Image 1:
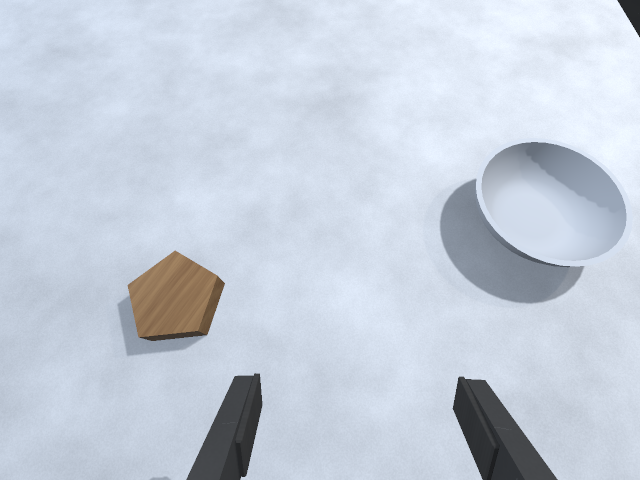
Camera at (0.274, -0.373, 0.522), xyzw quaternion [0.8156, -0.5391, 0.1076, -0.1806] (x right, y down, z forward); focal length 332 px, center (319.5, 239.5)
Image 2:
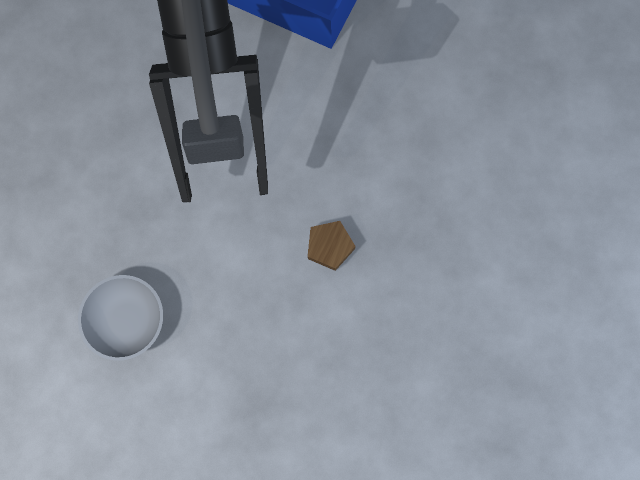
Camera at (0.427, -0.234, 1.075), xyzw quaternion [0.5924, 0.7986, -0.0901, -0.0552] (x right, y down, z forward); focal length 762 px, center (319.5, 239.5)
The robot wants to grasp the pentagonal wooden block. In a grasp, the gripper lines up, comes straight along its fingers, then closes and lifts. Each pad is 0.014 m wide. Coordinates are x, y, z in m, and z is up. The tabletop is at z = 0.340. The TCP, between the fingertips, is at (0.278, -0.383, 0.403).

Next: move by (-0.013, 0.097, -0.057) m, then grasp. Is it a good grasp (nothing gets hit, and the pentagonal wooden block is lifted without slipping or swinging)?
Yes.

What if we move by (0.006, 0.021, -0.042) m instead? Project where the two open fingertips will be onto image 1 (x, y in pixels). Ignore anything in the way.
(242, 356) and (379, 358)

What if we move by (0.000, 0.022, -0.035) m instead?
(230, 366) and (375, 369)

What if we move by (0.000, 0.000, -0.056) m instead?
(282, 389) and (413, 391)

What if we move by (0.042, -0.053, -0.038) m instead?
(424, 346) and (566, 348)

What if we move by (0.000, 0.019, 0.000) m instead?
(212, 365) and (399, 367)

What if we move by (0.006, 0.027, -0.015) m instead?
(214, 344) and (376, 346)
